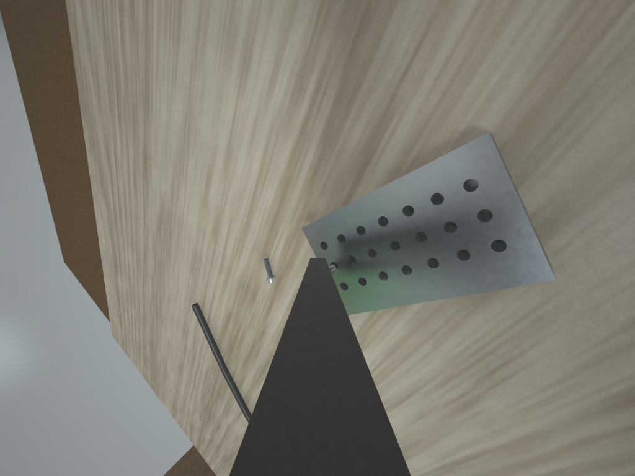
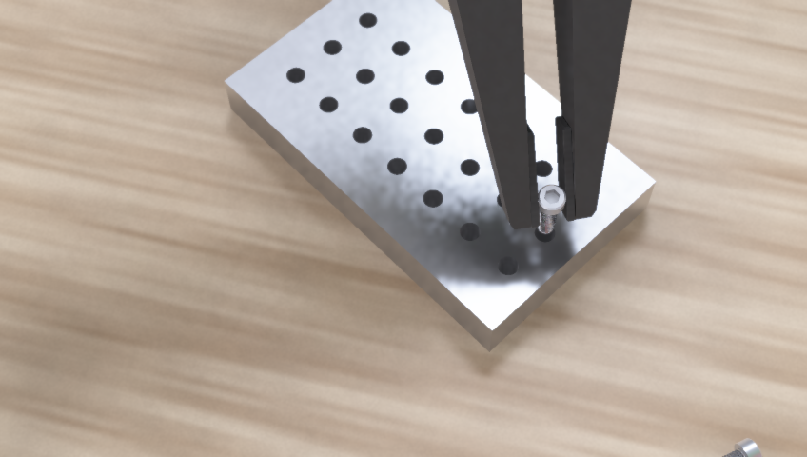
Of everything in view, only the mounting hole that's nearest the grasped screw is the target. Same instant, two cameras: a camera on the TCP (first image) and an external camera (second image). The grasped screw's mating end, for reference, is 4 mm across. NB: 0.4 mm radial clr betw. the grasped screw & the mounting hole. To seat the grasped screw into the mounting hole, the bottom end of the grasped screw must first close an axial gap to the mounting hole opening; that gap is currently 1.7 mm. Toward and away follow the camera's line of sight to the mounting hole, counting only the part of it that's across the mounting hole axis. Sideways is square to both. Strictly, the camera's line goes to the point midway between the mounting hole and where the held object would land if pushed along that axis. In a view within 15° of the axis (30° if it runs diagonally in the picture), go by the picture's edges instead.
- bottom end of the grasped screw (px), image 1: (333, 268)
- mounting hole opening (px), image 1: (334, 266)
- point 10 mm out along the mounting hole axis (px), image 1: (324, 273)
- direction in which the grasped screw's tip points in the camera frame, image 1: [0.66, -0.24, 0.71]
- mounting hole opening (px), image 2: (544, 232)
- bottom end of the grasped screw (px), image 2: (545, 226)
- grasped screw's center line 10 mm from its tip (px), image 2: (548, 211)
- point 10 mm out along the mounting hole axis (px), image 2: (548, 212)
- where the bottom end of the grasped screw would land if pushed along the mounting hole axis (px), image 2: (544, 229)
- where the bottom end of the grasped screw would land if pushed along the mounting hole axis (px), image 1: (335, 266)

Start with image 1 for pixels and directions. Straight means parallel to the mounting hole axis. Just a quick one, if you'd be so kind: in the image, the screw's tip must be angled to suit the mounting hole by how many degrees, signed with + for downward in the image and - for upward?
-8°

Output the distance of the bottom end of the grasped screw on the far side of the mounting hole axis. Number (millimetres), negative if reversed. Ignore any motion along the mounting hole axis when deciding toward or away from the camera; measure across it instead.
0

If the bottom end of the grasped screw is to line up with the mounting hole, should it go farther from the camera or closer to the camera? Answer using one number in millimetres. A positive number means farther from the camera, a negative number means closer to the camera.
0

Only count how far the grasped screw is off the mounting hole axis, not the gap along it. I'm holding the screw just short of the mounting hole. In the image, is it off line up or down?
down
